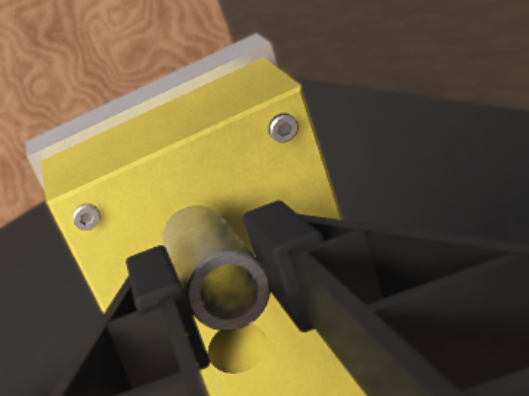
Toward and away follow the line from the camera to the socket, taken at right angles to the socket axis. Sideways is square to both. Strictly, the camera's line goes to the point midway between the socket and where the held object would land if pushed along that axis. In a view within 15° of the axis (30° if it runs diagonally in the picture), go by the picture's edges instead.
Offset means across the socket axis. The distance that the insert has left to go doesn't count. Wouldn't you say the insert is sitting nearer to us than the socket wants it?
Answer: Yes

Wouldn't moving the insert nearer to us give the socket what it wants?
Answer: No

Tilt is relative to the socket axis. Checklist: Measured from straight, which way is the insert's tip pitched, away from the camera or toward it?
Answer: The tip is pitched 12° away from the camera.

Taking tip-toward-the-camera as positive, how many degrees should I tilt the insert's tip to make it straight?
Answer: 12 degrees
